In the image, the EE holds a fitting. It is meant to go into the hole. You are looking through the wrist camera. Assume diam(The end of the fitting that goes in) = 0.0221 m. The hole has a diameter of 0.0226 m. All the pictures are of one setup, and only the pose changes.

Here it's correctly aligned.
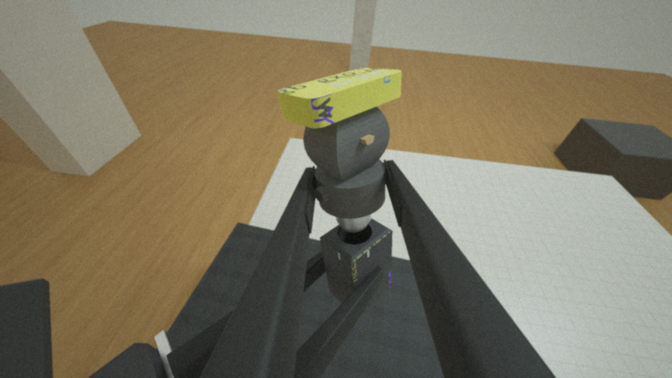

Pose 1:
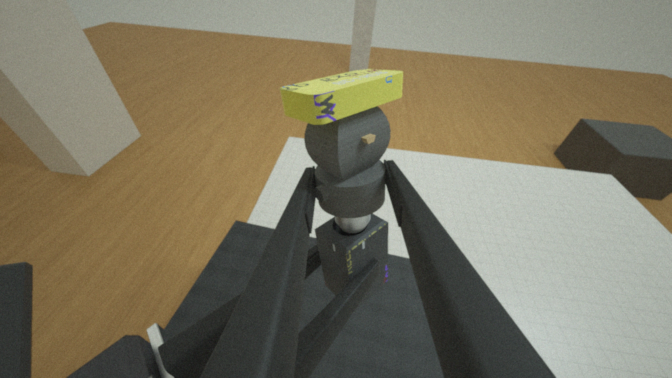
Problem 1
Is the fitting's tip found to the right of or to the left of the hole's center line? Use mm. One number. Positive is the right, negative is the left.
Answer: 2
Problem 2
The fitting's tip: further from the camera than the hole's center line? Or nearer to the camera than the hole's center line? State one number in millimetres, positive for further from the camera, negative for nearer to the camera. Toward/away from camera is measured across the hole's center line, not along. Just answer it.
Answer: -2
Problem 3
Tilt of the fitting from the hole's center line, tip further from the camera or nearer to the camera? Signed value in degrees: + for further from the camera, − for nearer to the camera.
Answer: -1
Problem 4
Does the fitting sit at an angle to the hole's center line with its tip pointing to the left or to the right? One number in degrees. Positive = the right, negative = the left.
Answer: -1
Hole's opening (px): (349, 223)
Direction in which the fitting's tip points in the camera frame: [0.08, 0.85, 0.52]
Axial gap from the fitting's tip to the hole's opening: 1 mm

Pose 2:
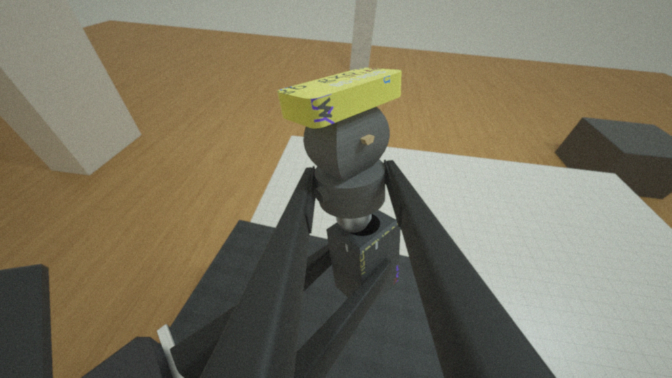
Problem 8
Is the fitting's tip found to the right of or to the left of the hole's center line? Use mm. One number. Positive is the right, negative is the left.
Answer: -5
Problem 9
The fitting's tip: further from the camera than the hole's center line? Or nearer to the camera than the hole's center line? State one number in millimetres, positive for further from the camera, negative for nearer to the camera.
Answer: 0
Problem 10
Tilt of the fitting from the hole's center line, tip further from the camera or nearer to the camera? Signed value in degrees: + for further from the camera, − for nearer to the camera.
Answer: 0
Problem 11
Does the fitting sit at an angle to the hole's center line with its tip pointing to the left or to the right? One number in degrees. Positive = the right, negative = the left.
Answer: 0
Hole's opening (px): (362, 223)
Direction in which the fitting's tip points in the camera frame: [0.10, 0.83, 0.54]
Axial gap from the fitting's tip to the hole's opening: 0 mm

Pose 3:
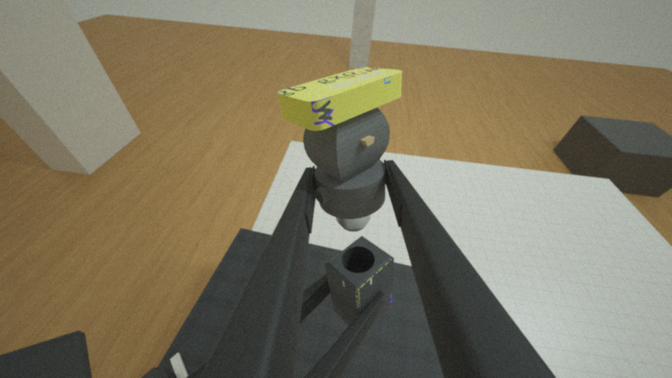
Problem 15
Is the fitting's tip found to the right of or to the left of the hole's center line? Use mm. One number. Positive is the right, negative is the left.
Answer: -1
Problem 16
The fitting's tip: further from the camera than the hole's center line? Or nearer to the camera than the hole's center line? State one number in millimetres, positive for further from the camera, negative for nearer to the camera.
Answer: 5
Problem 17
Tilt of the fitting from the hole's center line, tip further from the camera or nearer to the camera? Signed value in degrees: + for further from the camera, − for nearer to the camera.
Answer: 0
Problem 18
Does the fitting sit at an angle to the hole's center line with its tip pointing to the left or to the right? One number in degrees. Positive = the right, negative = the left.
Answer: 0
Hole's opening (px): (358, 259)
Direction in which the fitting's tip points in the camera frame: [0.10, 0.82, 0.56]
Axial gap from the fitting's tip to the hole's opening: 29 mm

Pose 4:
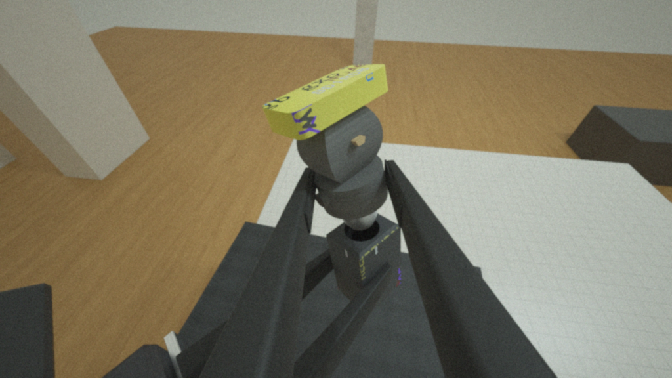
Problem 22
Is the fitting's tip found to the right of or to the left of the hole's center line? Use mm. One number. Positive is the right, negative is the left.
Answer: 0
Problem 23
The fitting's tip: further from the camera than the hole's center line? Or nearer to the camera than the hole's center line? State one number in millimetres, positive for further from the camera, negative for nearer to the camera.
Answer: 3
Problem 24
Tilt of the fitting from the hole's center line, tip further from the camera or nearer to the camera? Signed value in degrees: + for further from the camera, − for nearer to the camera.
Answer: 2
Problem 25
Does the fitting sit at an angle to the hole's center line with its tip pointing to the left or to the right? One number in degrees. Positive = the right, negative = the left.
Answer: 6
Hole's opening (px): (361, 228)
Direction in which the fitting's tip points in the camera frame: [0.25, 0.79, 0.57]
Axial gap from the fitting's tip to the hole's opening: 3 mm

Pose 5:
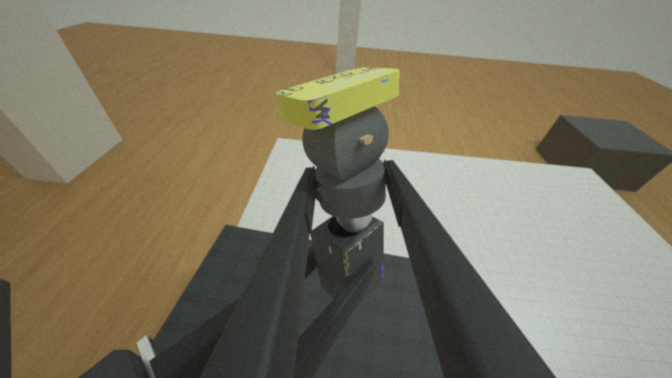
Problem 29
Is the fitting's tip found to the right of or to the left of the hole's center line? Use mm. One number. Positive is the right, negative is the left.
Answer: 6
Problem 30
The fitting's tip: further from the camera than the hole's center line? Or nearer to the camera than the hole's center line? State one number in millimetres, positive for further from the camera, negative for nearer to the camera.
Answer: 0
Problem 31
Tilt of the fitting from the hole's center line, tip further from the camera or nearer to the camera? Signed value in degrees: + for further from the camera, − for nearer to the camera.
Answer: 0
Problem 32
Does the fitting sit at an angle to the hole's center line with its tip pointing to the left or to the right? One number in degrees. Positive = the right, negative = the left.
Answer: 1
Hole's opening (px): (345, 224)
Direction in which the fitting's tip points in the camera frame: [0.12, 0.83, 0.55]
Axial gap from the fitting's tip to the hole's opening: 0 mm

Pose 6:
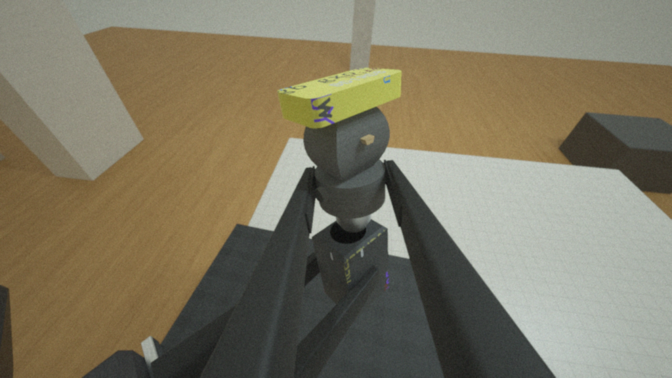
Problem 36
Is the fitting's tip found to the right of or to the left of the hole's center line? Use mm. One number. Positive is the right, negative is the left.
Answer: 4
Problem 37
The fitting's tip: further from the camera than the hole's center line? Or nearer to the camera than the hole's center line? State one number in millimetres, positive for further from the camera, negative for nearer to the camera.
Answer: 5
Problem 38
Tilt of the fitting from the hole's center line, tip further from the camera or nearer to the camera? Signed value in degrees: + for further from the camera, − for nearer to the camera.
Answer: 0
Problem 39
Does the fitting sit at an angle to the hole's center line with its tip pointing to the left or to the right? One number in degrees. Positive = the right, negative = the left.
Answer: -1
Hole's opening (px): (348, 230)
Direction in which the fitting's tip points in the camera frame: [0.10, 0.83, 0.54]
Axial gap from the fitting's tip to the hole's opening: 1 mm

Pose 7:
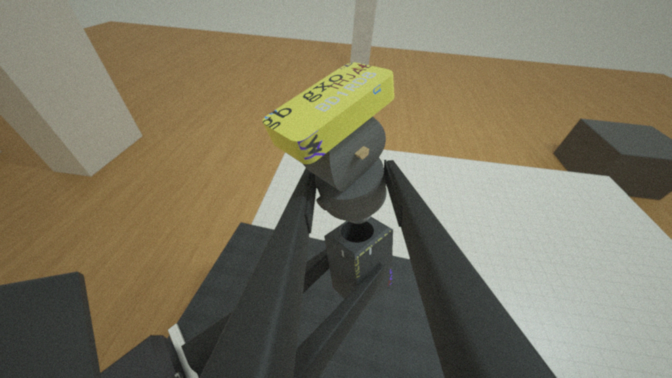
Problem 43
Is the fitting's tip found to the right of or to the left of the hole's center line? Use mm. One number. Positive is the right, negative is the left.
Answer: 2
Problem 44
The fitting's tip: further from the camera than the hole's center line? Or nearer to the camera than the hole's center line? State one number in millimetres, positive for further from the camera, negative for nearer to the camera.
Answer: 2
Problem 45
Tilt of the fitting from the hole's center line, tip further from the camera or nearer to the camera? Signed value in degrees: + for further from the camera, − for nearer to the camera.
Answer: 15
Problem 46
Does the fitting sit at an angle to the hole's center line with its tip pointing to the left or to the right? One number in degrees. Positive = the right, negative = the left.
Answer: 6
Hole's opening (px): (357, 230)
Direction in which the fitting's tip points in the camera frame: [0.21, 0.65, 0.73]
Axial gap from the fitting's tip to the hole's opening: 13 mm
